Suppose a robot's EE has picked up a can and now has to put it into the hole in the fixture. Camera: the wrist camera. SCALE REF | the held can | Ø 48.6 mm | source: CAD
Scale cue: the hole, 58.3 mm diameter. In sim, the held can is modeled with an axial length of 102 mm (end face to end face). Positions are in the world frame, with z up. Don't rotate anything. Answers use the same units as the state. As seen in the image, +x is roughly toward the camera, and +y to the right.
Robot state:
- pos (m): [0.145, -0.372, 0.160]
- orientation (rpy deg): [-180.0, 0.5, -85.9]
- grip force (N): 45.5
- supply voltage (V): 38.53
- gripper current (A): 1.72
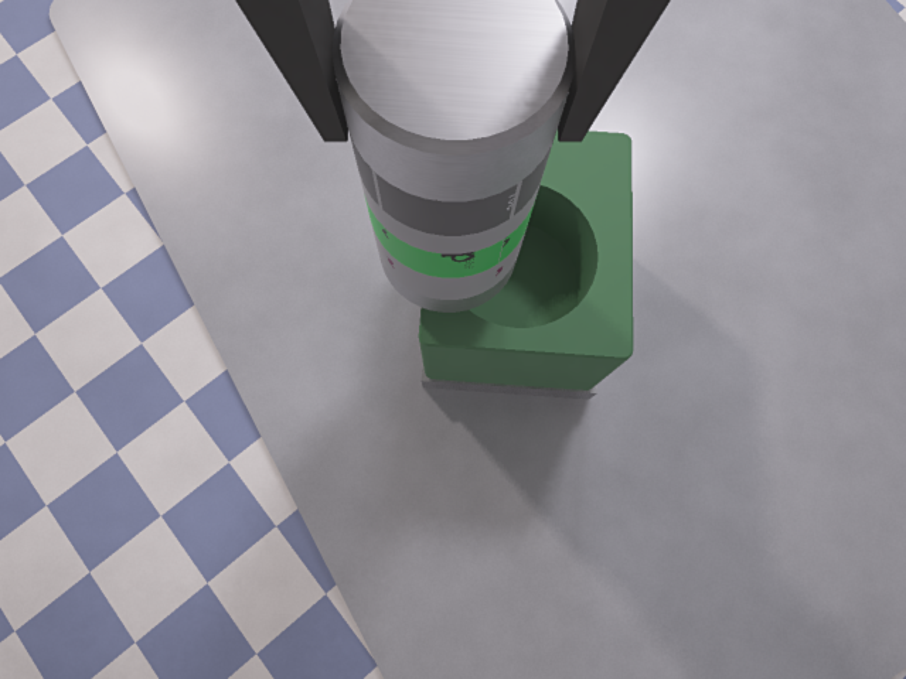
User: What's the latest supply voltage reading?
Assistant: 38.53 V

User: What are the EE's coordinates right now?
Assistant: [0.145, -0.372, 0.160]

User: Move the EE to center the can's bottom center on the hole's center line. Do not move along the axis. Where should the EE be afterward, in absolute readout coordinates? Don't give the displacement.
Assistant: [0.141, -0.346, 0.160]
